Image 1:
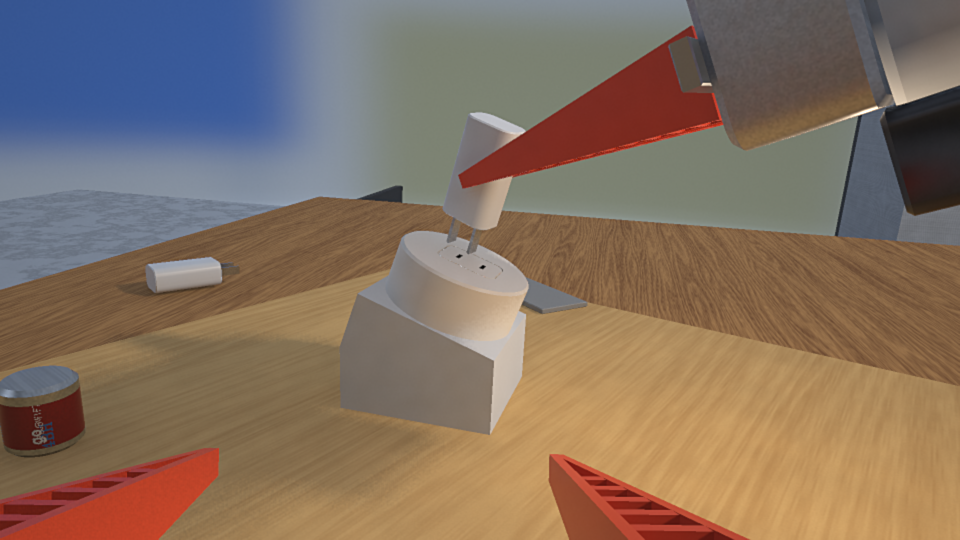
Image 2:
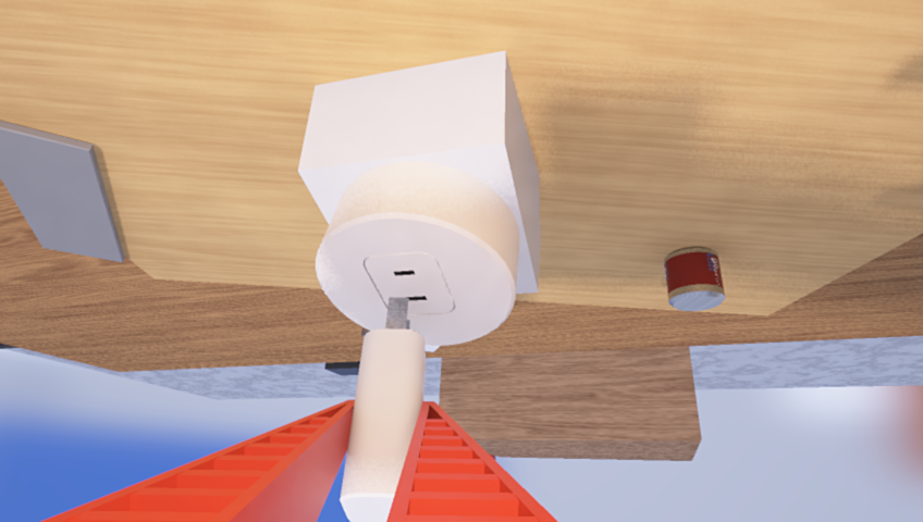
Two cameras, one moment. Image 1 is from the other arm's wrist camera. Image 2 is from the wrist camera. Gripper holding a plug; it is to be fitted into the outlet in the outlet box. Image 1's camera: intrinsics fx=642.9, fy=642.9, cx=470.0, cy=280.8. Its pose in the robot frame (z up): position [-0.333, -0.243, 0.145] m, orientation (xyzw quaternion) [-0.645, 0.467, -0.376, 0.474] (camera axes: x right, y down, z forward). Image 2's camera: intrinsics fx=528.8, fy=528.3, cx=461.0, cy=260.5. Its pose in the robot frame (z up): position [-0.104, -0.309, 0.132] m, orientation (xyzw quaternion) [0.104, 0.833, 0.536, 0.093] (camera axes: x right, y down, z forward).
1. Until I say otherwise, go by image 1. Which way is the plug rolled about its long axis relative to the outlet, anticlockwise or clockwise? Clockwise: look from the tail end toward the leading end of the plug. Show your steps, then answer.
Across its leading end, its midline runs from [449, 241] to [472, 253]
Matched to the outlet, that would run from [447, 242] to [473, 252]
So it's rolled about 16° clockwise
=> Clockwise

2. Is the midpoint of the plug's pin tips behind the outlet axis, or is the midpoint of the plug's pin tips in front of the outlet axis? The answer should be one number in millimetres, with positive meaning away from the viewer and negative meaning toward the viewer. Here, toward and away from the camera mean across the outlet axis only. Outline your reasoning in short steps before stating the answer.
Image 1: leading end at [460, 247], outlet at [470, 261]
Image 2: leading end at [400, 309], outlet at [410, 286]
Let g be the gap along the axis, d the offset away from image 1's camera, and s the offset to the right in image 1
s ≈ -7.2 mm
In image 1 it looks 4.7 mm out along the axis: 0.95 g + 0.31 d = 4.7
In image 2 it looks -1.5 mm across the axis (right is positive): -0.78 d - 0.62 s = -1.5
Solving: g = 2.5 mm, d = 7.6 mm
=> 7.6

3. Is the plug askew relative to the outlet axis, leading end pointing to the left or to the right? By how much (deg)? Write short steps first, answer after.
Leading end at [460, 247]
50 mm back along its center line: [489, 151]
If it were straight, that would be at [497, 151]
The difference has a component of 8.2 px to the left
At about 2.16 px/mm, that's 8.2 / 2.16 = 3.8 mm
Its tail end leans asin(3.8 / 50) = 4° that way, so its leading end points to the right
=> Right, 4 degrees

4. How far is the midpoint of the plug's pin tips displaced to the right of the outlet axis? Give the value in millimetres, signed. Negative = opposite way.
-7.2

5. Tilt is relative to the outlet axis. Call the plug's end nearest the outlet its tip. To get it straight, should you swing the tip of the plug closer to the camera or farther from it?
closer

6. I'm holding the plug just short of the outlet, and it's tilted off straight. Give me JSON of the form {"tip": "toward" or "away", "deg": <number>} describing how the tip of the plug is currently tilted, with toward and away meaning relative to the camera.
{"tip": "away", "deg": 6}
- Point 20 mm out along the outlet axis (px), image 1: [485, 224]
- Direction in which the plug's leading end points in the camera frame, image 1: [-0.27, 0.86, 0.43]
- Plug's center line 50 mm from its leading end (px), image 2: [385, 458]
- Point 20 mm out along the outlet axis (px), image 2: [397, 337]
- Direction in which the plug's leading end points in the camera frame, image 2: [0.00, -0.75, 0.66]
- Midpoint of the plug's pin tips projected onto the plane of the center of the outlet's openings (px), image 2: [401, 303]
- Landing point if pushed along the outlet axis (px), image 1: [459, 251]
